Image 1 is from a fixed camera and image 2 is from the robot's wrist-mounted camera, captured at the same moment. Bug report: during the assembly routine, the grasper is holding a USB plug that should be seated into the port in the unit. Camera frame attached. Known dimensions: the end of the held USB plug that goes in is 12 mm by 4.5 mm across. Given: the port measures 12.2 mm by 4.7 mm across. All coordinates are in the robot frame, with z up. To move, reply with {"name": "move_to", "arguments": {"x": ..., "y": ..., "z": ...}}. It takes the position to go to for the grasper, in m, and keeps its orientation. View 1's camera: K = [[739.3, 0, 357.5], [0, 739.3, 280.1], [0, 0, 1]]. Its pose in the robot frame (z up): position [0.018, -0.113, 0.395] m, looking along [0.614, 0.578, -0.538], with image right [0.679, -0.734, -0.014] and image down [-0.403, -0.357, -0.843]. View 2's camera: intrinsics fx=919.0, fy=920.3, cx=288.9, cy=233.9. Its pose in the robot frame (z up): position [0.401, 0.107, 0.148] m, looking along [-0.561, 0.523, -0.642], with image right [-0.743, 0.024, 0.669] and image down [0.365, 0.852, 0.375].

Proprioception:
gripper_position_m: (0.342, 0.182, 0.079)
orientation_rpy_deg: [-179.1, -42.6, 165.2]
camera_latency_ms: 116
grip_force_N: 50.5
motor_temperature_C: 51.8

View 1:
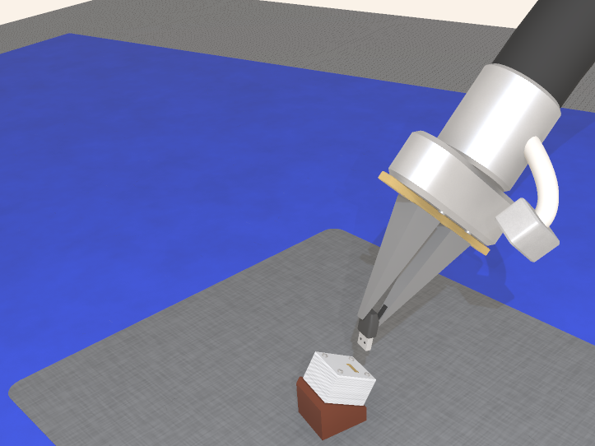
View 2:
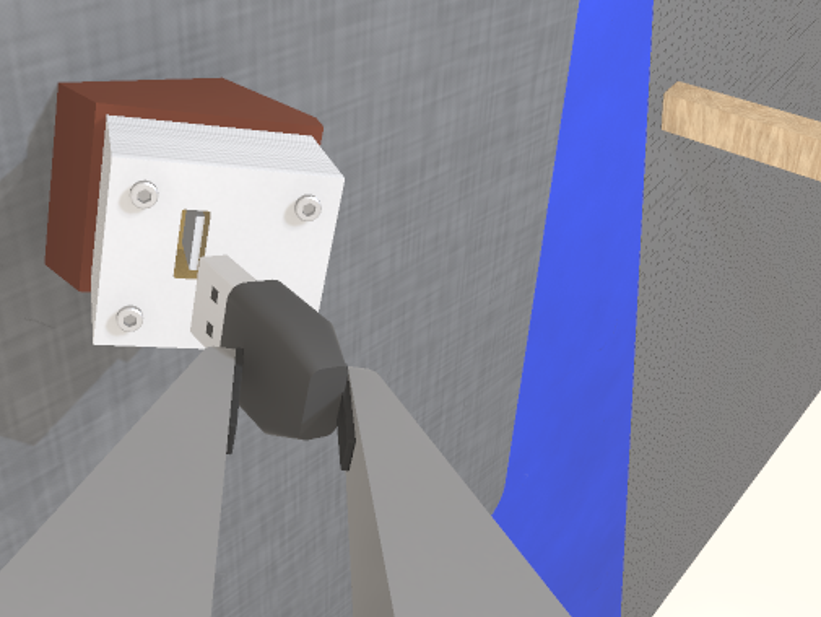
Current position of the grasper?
(0.342, 0.182, 0.079)
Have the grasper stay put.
{"name": "move_to", "arguments": {"x": 0.342, "y": 0.182, "z": 0.079}}
